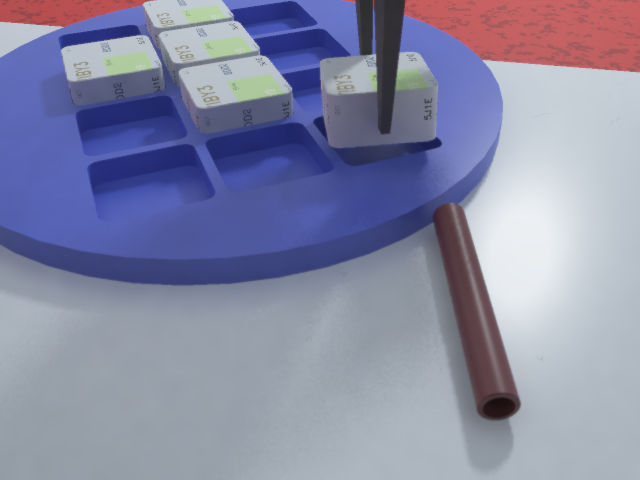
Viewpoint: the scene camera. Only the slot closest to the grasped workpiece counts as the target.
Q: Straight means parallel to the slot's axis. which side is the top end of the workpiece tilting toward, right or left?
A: left

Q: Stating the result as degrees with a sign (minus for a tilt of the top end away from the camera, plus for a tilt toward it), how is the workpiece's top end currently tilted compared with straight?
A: -5°

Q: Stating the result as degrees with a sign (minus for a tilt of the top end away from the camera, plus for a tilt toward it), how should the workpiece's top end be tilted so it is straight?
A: +5°

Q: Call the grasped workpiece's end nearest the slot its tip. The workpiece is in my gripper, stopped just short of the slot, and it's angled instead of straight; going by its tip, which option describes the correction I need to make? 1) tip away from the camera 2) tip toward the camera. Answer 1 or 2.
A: 1

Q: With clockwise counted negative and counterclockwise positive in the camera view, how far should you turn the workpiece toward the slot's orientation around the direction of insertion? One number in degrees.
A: +17°

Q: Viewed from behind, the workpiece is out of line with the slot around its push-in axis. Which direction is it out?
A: Clockwise
